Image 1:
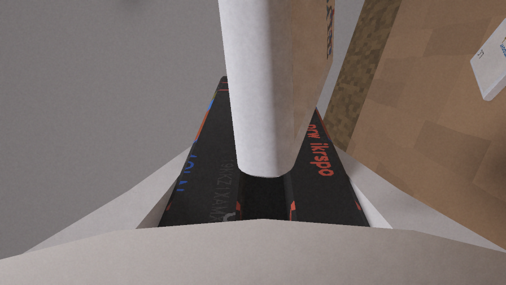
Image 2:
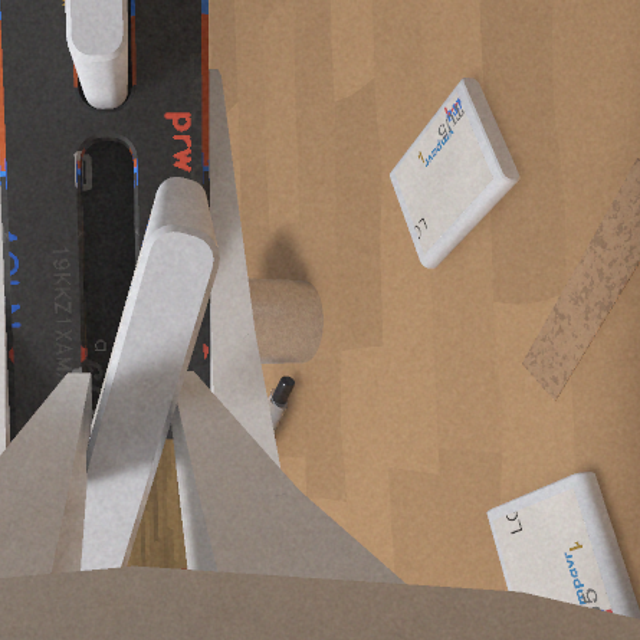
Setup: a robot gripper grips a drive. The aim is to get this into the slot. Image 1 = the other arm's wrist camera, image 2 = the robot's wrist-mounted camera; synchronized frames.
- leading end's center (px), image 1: (296, 102)
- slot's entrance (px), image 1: (264, 171)
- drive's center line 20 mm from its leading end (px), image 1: (295, 11)
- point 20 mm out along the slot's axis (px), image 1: (264, 99)
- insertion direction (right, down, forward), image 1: [0.02, 0.92, 0.39]
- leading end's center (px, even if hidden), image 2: (144, 324)
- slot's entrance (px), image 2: (109, 279)
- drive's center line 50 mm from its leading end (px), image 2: (132, 406)
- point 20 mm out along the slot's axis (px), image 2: (107, 286)
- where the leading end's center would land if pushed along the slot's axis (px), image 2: (143, 313)
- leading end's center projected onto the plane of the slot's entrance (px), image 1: (294, 185)
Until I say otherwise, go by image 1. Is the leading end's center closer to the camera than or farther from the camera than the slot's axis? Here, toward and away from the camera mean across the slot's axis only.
closer
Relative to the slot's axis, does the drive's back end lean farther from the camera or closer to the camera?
closer
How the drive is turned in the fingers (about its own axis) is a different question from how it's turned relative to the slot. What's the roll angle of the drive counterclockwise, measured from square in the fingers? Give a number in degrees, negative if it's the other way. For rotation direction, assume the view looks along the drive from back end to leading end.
-16
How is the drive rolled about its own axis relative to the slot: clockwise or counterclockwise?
clockwise
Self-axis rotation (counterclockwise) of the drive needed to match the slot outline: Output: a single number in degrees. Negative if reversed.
17
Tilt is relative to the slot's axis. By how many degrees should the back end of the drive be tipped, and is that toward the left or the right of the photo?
3°, toward the right.
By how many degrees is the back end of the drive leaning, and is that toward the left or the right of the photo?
3°, toward the left.
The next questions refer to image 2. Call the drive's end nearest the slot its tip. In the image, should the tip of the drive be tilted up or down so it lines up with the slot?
down
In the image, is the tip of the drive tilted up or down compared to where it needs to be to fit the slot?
up
